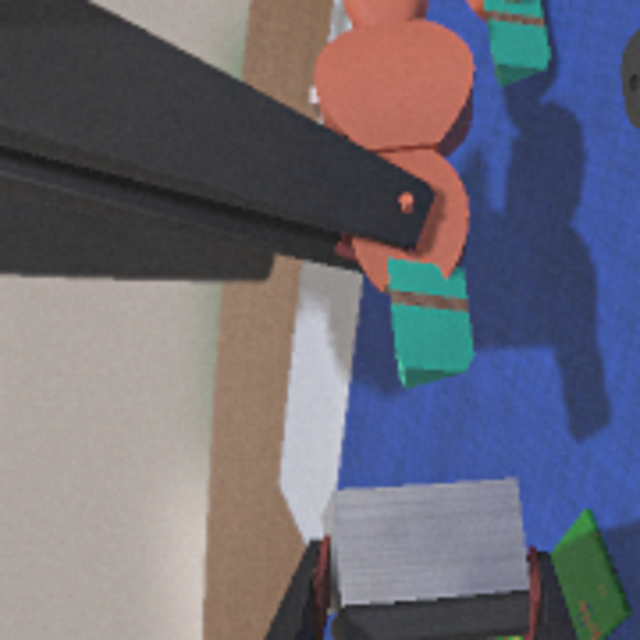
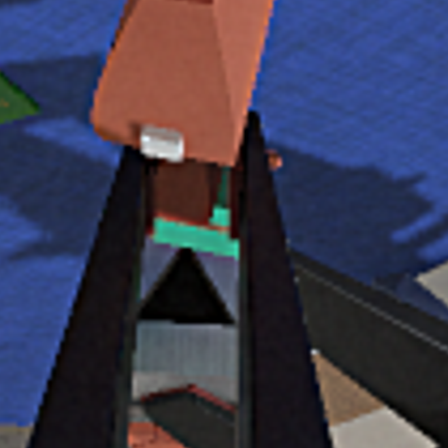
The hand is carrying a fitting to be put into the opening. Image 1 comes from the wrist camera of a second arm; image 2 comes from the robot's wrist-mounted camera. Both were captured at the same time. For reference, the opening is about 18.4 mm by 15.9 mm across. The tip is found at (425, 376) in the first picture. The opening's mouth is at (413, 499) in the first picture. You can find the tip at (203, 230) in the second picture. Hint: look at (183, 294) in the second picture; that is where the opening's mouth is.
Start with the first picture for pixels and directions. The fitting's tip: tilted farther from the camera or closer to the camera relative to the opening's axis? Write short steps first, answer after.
Tip at (425, 376)
50 mm back along its center line: (402, 155)
If it were straight, that would be at (402, 150)
The difference has a component of 4.8 px farther from the camera
At about 2.26 px/mm, that's 4.8 / 2.26 = 2.1 mm
Its rear end leans asin(2.1 / 50) = 2° that way, so its tip points closer to the camera
Answer: closer

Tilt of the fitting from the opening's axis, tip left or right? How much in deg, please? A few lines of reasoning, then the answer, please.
Tip at (425, 376)
50 mm back along its center line: (402, 155)
If it were straight, that would be at (402, 150)
The difference has a component of 0.7 px left
At about 4.67 px/mm, that's 0.7 / 4.67 = 0.1 mm
Its rear end leans asin(0.1 / 50) = 0° that way
Answer: 0 degrees

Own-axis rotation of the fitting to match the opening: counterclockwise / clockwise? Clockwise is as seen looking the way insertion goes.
counterclockwise
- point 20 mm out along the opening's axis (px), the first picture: (404, 398)
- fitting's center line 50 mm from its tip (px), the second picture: (198, 89)
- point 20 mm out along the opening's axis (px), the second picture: (185, 256)
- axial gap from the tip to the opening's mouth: 23.3 mm
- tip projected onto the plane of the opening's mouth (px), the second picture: (200, 276)
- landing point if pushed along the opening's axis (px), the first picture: (436, 494)
